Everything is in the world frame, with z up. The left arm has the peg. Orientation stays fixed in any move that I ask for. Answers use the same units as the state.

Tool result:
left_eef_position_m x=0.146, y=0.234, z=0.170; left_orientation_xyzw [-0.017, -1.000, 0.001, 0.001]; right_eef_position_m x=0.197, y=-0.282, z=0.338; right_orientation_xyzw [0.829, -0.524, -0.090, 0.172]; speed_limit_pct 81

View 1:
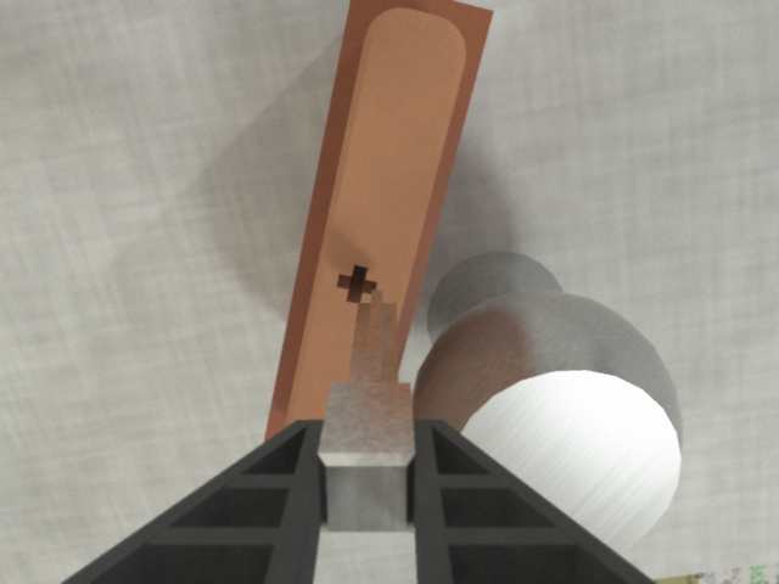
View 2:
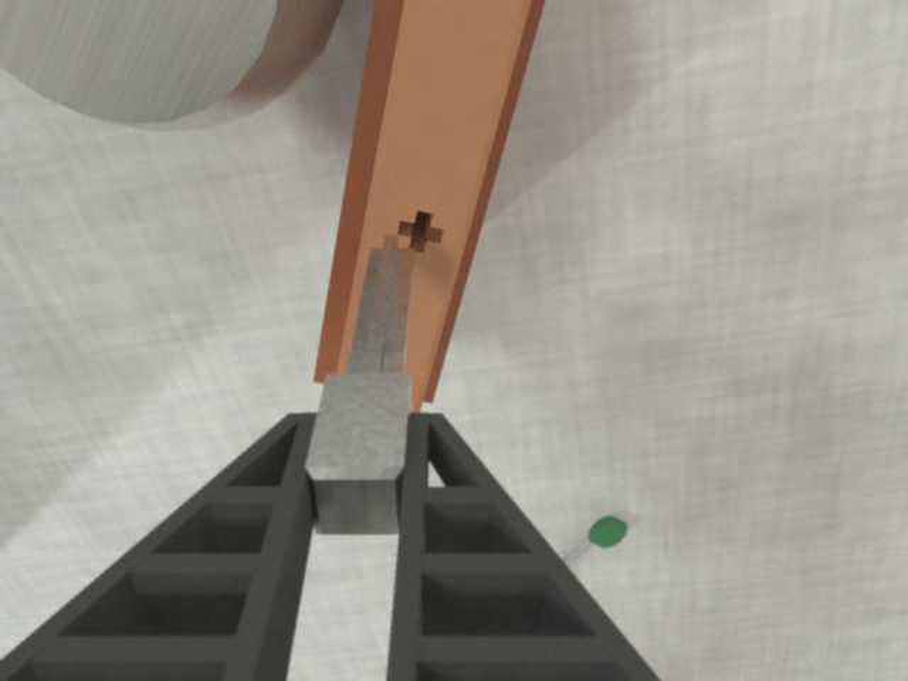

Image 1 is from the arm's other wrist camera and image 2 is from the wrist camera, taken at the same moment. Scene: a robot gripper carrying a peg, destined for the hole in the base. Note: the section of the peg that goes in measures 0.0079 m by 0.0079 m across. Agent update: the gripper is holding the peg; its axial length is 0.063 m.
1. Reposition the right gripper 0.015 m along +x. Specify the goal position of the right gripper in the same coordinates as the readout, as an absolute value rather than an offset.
x=0.212, y=-0.282, z=0.338
